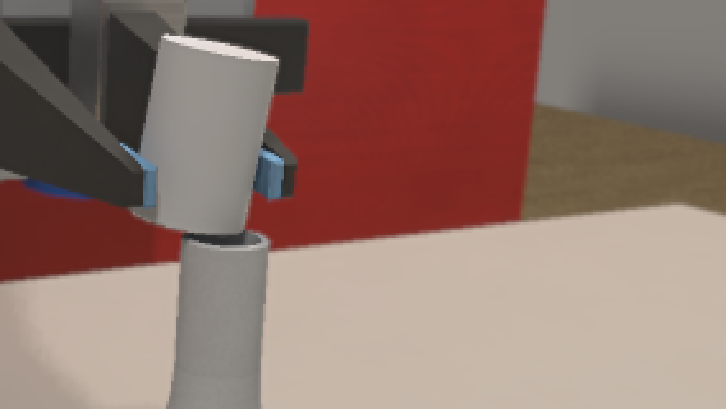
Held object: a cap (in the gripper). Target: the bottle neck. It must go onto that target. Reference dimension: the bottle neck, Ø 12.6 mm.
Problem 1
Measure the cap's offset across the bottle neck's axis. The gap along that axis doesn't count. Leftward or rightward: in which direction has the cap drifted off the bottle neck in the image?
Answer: Leftward
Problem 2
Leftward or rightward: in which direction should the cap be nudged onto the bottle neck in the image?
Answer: Rightward
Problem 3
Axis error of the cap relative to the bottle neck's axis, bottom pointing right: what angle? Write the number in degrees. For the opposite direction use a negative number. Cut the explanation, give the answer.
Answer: -8
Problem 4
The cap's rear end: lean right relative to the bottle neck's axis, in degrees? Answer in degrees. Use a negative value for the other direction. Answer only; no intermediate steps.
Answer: 8
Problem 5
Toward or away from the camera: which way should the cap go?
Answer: Toward the camera
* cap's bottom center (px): (186, 219)
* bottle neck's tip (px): (225, 237)
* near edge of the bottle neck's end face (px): (225, 248)
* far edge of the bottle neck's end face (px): (226, 227)
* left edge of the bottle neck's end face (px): (181, 234)
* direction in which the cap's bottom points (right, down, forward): [-0.21, 0.95, 0.22]
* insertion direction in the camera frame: [-0.07, 0.96, 0.25]
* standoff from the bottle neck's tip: 1.2 mm
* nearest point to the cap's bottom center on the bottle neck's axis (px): (226, 229)
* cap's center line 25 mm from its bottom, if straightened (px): (196, 46)
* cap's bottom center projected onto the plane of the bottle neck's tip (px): (185, 227)
